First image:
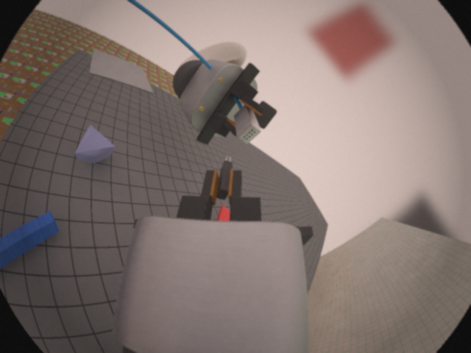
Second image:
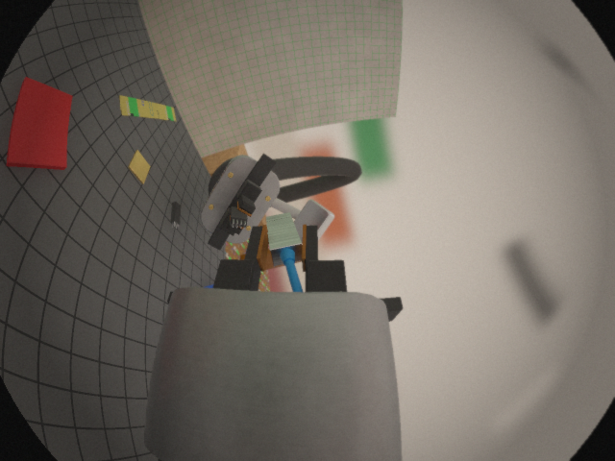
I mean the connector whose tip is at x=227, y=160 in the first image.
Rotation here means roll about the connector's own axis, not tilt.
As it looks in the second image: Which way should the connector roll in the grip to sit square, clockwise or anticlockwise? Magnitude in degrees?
23° clockwise
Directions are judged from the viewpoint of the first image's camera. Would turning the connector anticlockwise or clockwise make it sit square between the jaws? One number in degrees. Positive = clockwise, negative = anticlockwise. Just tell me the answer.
-23
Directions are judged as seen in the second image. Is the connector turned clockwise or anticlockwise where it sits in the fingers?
anticlockwise
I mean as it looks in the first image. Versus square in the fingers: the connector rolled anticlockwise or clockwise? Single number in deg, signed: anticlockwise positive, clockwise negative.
-23
